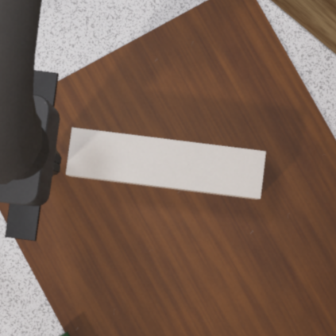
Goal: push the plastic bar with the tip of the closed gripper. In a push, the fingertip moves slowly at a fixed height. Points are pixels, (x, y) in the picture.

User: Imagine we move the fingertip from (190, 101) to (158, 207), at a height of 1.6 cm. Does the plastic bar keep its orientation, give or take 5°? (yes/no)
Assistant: no
